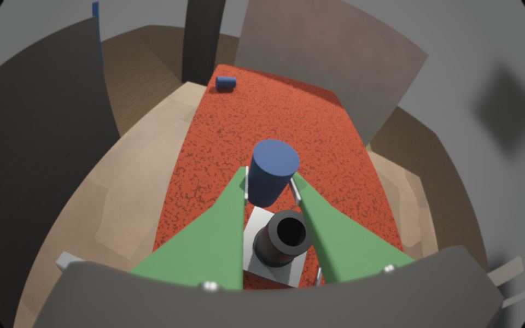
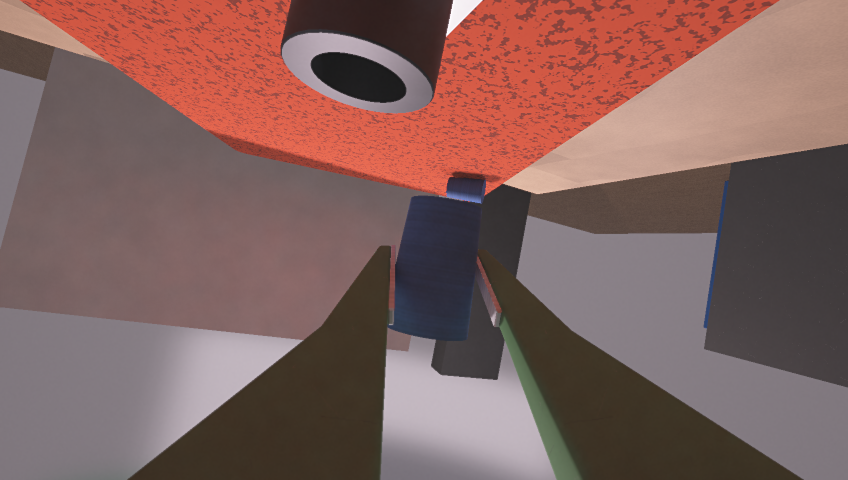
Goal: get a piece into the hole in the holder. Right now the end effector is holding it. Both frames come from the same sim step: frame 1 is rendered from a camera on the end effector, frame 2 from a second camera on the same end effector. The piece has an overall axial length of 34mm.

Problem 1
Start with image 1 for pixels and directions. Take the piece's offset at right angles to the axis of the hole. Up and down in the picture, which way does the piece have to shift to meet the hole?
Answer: Down
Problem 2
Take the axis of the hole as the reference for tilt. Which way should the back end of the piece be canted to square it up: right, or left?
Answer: It should be canted right.
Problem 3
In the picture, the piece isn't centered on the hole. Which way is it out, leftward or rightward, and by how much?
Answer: Leftward, 26.8 mm
